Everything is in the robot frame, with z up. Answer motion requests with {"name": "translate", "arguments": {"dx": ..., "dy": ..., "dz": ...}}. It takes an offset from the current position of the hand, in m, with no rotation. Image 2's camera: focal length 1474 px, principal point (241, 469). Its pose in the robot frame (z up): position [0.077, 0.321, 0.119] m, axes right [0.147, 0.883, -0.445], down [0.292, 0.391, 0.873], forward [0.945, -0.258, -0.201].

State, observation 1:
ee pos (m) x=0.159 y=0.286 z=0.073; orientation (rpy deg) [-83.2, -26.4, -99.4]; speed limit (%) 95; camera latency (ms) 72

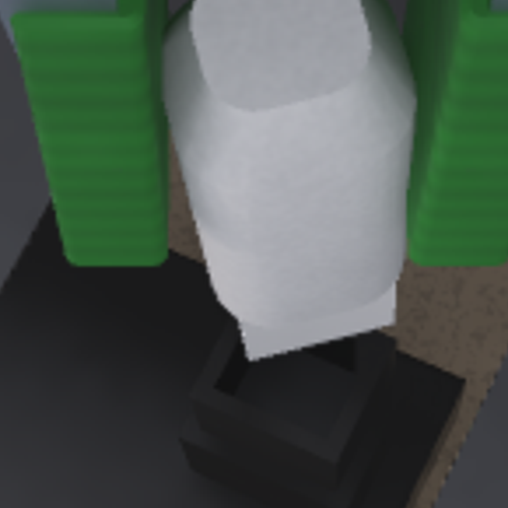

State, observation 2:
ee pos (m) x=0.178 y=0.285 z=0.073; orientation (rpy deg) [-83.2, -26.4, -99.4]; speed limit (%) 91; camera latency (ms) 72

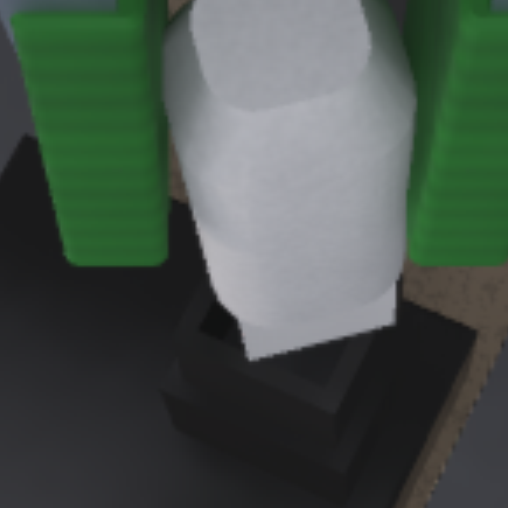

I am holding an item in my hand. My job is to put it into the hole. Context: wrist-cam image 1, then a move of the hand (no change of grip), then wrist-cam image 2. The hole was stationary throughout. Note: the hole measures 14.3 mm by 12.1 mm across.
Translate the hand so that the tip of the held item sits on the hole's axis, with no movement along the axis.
{"name": "translate", "arguments": {"dx": 0.000, "dy": -0.002, "dz": 0.000}}

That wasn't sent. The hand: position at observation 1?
x=0.159 y=0.286 z=0.073

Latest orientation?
[-83.2, -26.4, -99.4]
